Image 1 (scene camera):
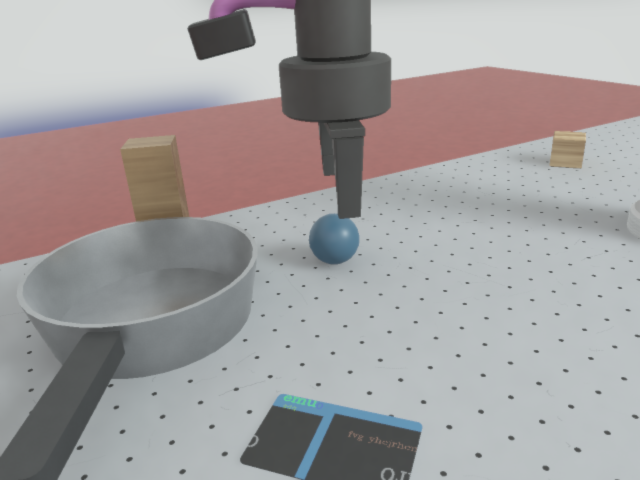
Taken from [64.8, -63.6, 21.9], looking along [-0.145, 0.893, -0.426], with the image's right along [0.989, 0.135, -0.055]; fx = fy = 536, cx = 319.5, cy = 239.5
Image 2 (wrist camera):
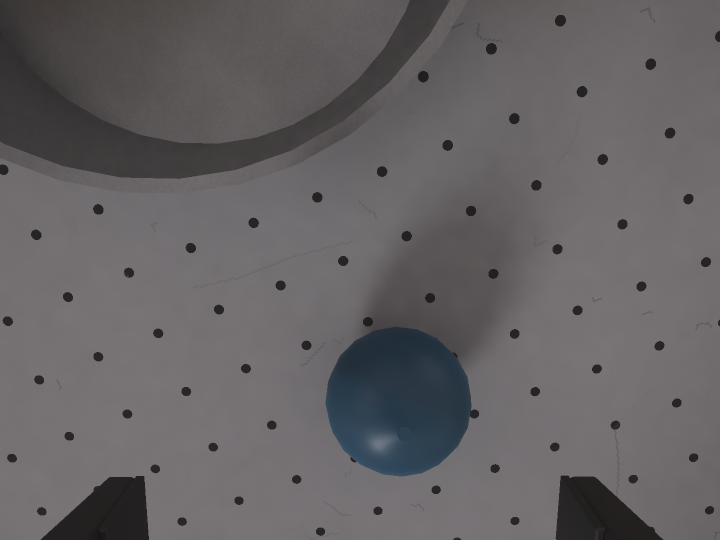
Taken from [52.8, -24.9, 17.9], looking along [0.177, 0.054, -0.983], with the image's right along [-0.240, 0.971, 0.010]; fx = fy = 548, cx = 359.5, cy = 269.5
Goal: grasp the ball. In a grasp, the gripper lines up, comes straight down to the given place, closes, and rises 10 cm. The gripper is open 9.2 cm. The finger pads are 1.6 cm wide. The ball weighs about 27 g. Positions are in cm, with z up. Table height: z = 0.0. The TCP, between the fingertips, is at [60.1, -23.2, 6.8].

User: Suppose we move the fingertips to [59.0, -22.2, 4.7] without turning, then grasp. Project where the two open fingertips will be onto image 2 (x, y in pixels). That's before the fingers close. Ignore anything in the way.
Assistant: [221, 427] and [574, 427]

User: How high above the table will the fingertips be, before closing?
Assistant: 4.7 cm

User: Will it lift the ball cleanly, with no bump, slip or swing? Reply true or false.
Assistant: false
